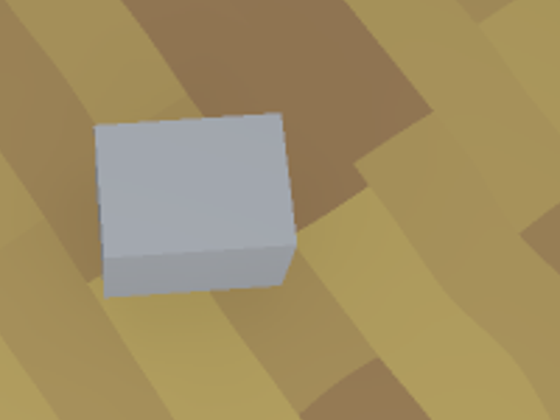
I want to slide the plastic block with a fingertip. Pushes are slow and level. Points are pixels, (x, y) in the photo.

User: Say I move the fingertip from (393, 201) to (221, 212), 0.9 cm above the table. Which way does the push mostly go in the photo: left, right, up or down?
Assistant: left

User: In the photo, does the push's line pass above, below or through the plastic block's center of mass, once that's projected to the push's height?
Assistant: Through it

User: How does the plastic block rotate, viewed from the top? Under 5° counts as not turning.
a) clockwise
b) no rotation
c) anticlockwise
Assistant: b
